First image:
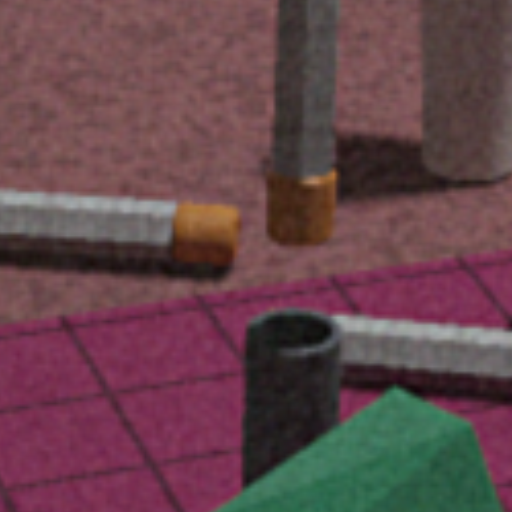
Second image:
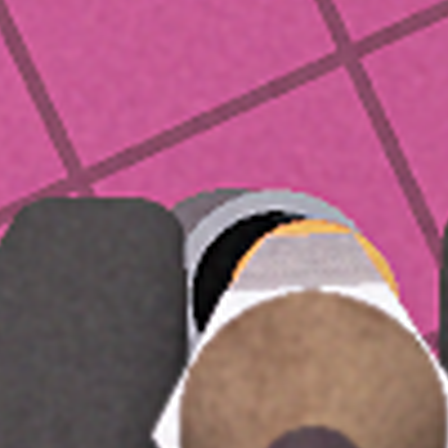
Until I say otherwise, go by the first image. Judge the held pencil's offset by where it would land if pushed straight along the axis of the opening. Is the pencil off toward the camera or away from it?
toward

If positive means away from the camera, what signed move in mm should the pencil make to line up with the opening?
+0.7 mm

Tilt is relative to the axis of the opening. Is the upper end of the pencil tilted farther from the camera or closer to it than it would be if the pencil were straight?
farther
